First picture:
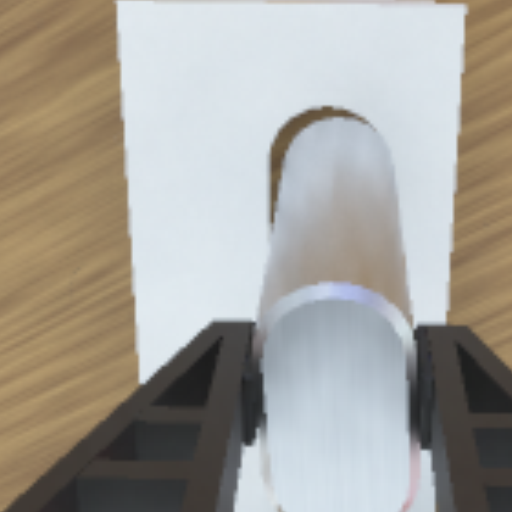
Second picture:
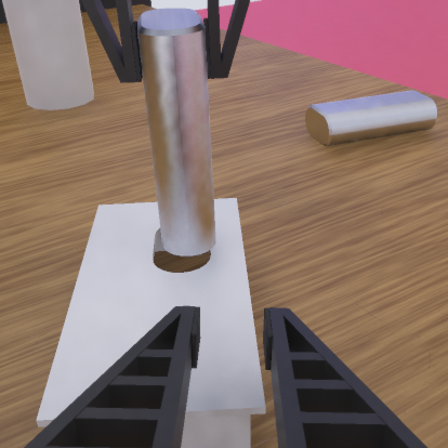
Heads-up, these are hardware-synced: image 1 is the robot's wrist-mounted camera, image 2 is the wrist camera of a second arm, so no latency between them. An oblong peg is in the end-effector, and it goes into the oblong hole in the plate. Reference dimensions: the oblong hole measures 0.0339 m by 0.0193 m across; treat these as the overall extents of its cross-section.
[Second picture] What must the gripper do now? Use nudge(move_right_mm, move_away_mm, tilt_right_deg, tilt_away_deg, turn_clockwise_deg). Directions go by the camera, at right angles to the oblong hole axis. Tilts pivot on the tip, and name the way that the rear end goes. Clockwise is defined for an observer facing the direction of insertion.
nudge(-2.4, -0.4, 0, 0, 4)
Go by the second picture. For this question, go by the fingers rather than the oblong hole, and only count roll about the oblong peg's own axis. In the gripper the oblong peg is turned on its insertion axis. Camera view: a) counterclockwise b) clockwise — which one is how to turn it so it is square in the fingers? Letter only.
b
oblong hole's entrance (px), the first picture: [327, 207]
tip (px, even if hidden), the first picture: [341, 212]
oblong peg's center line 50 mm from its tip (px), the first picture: [338, 353]
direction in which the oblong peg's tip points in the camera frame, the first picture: [0.02, -0.41, 0.91]
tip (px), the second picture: [188, 233]
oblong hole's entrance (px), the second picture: [182, 244]
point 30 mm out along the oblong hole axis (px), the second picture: [174, 161]
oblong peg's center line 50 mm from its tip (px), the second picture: [175, 81]
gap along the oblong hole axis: 3.9 mm
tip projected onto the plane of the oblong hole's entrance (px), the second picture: [188, 243]
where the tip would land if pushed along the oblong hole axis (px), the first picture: [341, 204]
